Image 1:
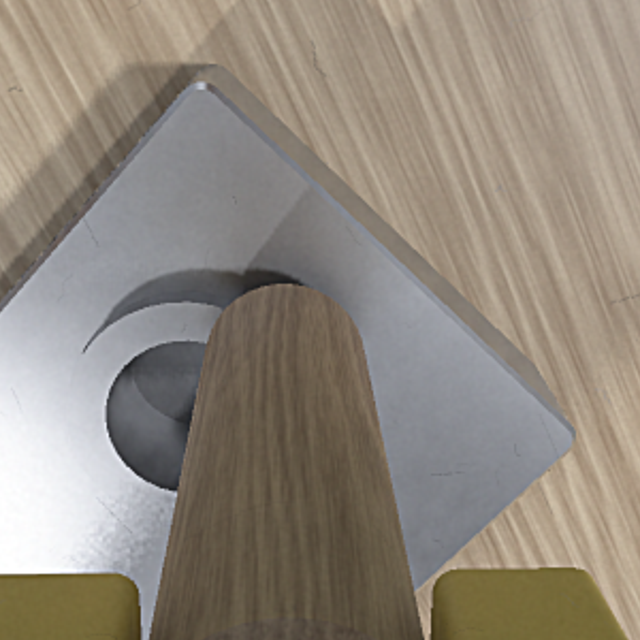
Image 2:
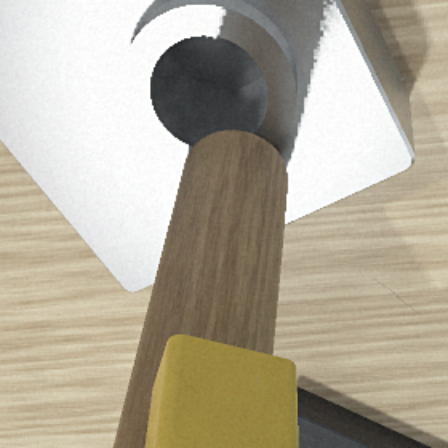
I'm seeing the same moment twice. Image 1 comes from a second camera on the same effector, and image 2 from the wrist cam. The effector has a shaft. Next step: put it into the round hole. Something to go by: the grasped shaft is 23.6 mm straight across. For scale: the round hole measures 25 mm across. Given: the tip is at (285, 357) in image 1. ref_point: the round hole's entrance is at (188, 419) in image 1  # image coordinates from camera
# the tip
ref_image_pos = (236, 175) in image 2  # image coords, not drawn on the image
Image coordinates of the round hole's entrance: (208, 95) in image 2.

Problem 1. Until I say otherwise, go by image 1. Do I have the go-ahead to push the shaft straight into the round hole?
No. Move the shaft 13 mm left and 12 mm to the far side. Then push it straight in.
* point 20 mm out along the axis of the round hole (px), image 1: (177, 471)
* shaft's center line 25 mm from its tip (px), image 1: (285, 418)
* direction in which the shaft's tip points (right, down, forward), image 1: [-0.07, -0.40, 0.91]
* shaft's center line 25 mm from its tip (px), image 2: (225, 239)
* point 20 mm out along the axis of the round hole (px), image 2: (197, 143)
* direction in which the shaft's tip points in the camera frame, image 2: [0.06, -0.73, 0.68]
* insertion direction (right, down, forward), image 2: [0.06, -0.73, 0.68]
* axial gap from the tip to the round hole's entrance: 2 mm
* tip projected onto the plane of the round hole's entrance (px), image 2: (236, 171)
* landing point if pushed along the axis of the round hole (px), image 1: (285, 354)

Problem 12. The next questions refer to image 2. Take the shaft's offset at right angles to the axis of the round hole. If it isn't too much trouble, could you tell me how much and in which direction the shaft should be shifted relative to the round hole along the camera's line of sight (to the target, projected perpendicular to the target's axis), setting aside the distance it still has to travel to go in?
16 mm toward the camera
